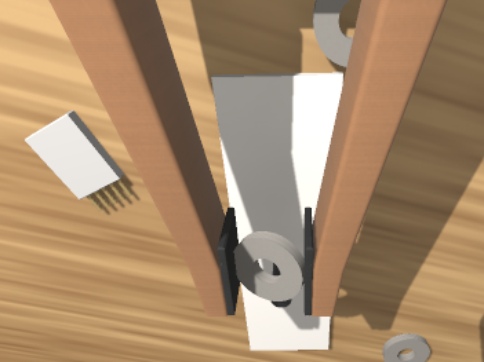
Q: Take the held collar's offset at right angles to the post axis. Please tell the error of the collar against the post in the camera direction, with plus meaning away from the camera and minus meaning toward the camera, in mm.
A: -20.8 mm
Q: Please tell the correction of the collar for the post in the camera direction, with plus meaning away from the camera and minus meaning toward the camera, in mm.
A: +20.8 mm
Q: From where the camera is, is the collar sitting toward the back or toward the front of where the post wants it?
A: front
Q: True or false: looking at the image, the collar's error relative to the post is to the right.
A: False
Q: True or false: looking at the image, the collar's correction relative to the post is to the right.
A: True
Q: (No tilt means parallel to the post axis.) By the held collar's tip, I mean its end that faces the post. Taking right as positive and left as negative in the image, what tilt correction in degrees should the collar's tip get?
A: -21°
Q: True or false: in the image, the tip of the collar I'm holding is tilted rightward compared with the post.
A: True
